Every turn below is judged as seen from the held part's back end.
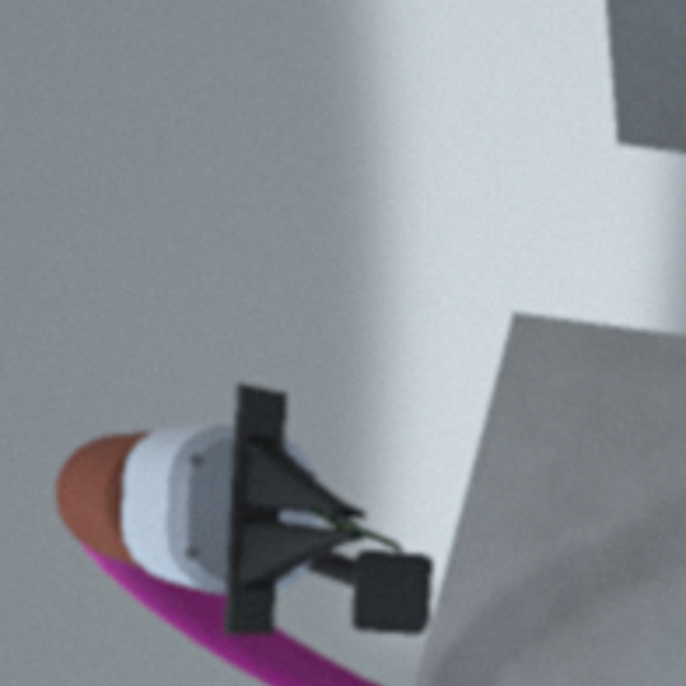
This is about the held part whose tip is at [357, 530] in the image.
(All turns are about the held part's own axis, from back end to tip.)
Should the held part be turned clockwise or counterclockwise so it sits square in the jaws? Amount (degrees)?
19° clockwise
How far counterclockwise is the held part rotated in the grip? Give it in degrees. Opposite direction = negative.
+19
